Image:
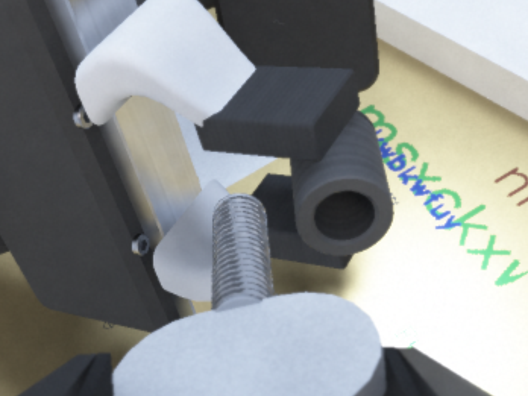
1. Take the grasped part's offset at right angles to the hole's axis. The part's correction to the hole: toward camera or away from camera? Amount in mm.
Away from camera, 3.5 mm.

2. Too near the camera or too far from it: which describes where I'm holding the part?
Too near the camera.

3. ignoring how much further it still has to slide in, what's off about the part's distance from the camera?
it's too close

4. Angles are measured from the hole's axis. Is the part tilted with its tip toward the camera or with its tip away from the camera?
It's tilted 5° with its tip away from the camera.

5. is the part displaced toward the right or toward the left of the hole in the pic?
toward the left

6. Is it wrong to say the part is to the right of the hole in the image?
Yes
